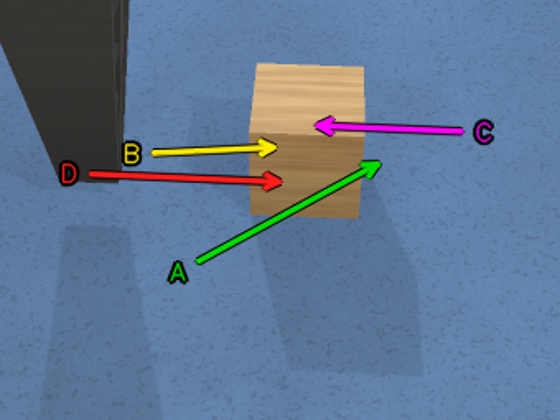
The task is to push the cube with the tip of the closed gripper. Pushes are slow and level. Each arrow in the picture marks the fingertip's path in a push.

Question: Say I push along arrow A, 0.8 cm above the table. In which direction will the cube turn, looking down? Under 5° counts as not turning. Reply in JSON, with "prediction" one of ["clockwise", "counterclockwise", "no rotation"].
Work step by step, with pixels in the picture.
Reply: The push goes from (198, 261) to (377, 164).
In the picture, it goes mostly right.
The center of mass is at (307, 140). Projected to the push's height, it's at (306, 150).
The push's line passes below the center of mass.
Pushing right, below the center of mass, turns it counterclockwise.
Answer: {"prediction": "counterclockwise"}
